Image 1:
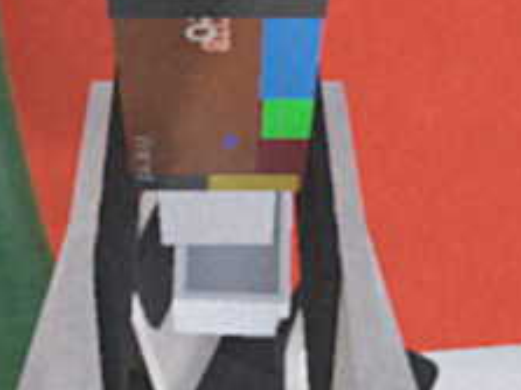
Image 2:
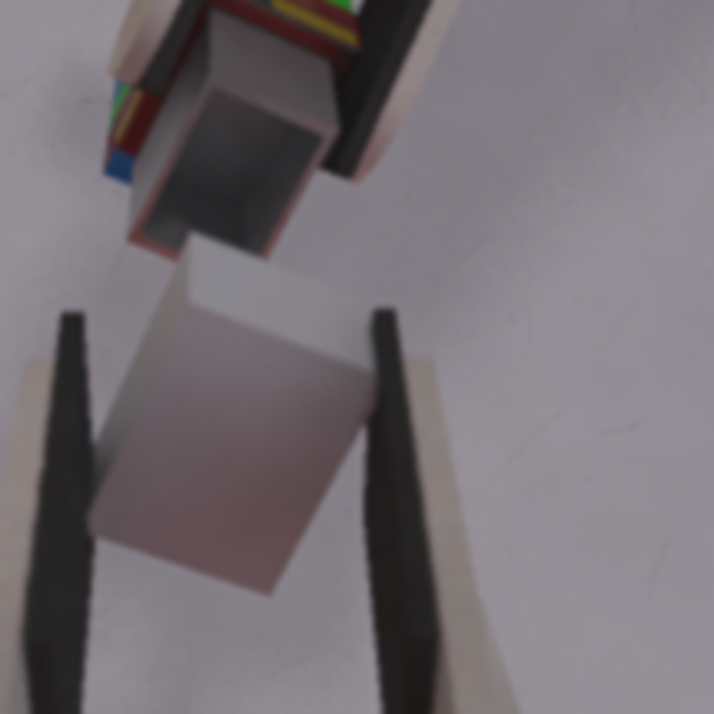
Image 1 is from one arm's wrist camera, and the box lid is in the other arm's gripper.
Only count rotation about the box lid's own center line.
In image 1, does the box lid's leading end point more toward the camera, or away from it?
Toward
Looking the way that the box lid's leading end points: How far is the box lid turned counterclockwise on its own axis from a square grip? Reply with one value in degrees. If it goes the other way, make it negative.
-24
